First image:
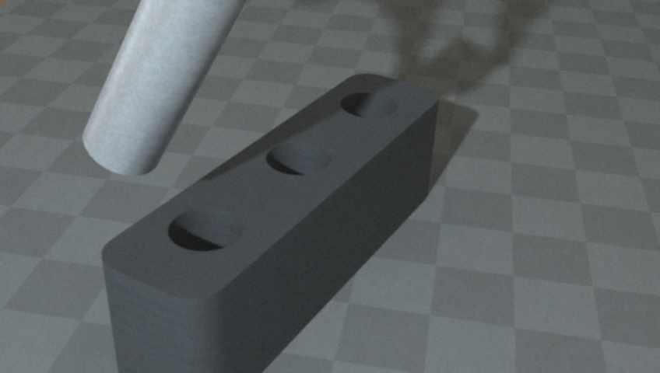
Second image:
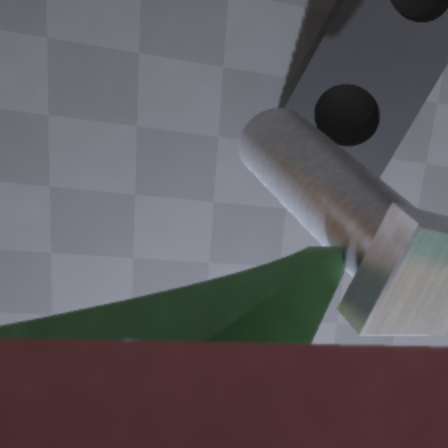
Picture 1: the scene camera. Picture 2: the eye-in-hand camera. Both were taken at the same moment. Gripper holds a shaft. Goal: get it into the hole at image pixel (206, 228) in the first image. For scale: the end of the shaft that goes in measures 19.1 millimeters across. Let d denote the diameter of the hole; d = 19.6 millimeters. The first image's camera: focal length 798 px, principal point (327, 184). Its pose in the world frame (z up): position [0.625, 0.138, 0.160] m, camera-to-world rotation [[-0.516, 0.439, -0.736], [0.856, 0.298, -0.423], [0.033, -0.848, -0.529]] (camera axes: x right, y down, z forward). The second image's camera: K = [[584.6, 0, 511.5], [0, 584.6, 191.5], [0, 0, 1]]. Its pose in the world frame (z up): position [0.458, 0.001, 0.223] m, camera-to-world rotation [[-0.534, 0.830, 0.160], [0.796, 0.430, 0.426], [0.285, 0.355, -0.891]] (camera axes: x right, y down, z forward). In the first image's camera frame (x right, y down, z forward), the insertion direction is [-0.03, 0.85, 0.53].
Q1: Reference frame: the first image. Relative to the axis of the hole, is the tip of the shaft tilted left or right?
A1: Left

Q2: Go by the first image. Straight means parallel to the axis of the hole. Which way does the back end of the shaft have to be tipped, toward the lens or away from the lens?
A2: Away from the lens

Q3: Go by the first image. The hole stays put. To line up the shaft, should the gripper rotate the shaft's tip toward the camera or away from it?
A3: Rotate the tip 17° toward the camera.

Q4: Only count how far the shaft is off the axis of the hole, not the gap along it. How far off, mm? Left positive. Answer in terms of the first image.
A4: 19.4 mm
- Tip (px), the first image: (119, 151)
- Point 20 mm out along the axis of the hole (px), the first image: (202, 162)
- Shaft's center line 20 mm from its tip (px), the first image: (148, 93)
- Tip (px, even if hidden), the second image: (272, 139)
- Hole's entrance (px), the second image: (347, 115)
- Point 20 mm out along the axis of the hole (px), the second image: (350, 133)
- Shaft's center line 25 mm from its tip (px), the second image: (318, 180)
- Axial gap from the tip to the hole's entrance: 0.0226 m
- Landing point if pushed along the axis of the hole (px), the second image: (278, 118)
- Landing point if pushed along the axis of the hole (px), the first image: (129, 227)

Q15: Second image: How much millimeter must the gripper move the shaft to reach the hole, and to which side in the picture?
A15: 19.8 mm to the right

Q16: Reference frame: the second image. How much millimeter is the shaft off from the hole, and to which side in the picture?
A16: 19.8 mm to the left
